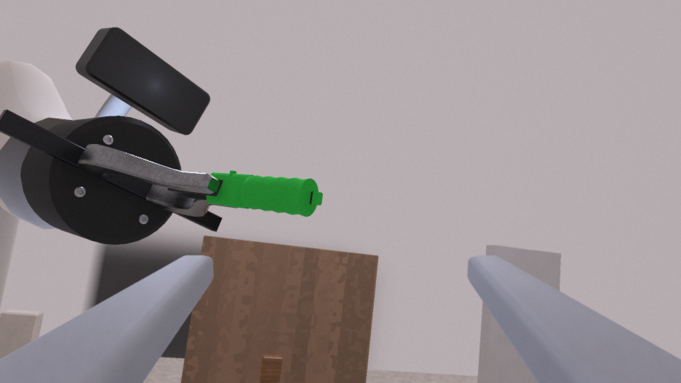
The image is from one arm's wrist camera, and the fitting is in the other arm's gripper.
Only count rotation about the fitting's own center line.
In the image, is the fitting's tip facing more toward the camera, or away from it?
Toward

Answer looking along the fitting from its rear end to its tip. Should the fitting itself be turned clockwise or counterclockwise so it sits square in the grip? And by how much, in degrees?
Counterclockwise, 18°
